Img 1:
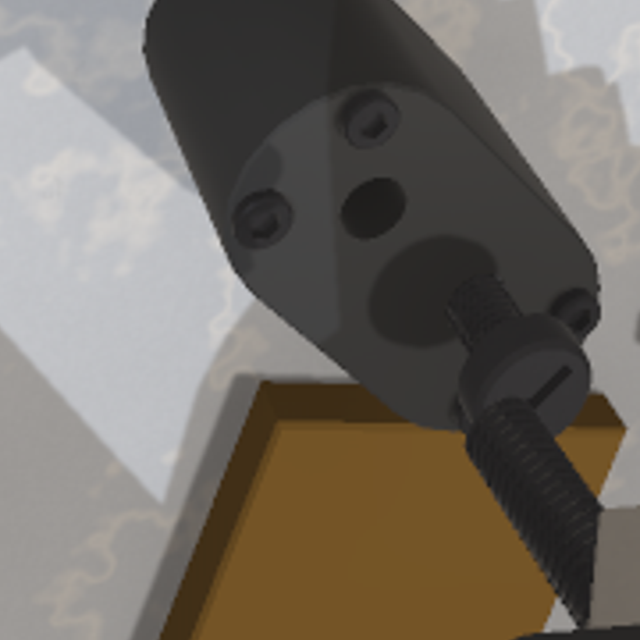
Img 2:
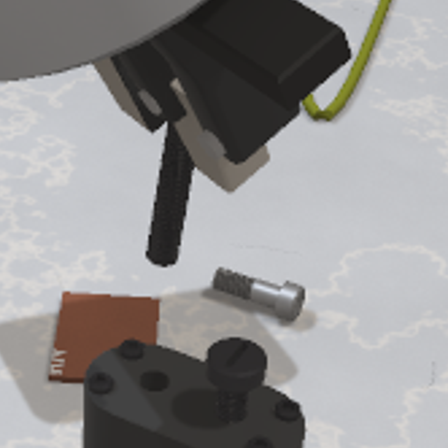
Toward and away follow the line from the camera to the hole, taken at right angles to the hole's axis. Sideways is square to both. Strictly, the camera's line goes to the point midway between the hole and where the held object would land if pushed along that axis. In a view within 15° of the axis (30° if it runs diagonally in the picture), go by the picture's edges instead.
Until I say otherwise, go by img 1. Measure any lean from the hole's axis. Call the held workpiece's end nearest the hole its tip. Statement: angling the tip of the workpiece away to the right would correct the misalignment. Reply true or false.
true

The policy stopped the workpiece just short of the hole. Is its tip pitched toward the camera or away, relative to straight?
Its tip is pitched toward the camera.

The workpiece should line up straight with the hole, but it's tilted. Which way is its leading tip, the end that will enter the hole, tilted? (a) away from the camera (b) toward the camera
b

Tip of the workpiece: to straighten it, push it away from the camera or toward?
Away
